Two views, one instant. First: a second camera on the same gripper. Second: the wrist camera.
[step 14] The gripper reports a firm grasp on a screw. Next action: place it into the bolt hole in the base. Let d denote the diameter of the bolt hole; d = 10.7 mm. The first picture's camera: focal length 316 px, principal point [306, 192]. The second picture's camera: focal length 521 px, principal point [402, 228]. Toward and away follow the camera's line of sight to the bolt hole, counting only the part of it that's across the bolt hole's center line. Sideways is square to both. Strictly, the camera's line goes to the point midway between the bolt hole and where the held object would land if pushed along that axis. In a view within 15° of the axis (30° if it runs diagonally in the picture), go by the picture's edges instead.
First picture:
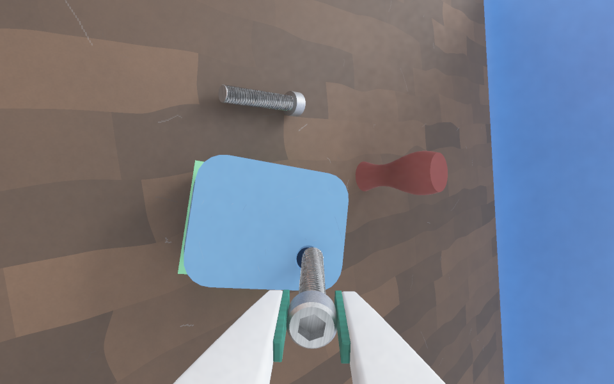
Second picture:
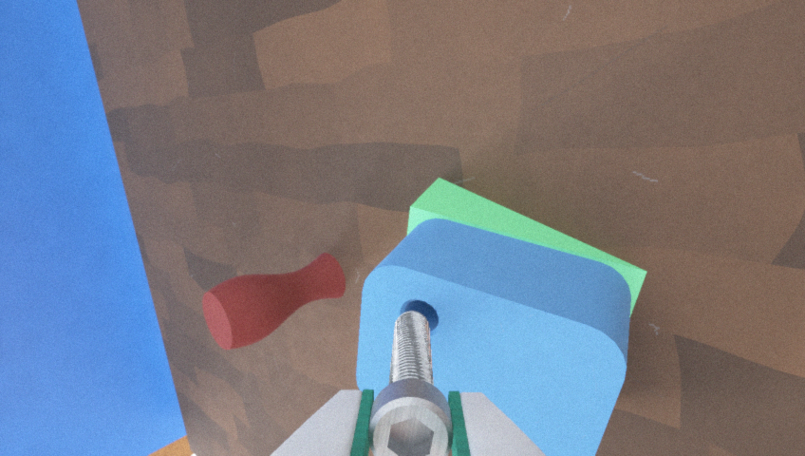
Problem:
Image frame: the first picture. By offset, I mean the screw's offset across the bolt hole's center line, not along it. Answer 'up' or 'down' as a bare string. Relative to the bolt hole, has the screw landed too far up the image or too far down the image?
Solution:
up

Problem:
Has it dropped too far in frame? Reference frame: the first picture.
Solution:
No

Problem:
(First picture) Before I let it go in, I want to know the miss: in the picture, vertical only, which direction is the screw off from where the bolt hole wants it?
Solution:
Up

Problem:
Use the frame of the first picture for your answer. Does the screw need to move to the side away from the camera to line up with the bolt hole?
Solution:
No

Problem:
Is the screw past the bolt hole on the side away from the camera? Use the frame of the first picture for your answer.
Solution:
Yes

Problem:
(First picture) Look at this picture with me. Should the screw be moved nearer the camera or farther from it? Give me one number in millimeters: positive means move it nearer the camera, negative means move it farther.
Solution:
+0.8 mm

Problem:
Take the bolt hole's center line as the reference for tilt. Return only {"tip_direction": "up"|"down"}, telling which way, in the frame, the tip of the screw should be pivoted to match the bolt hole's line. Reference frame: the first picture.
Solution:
{"tip_direction": "down"}

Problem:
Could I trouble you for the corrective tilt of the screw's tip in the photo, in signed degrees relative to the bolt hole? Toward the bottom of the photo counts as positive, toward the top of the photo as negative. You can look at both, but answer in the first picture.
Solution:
+21.1°

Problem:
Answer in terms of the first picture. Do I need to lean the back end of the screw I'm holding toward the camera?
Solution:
No.

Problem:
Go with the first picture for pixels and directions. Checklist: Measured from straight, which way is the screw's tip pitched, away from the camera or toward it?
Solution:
The tip is pitched 16.4° away from the camera.
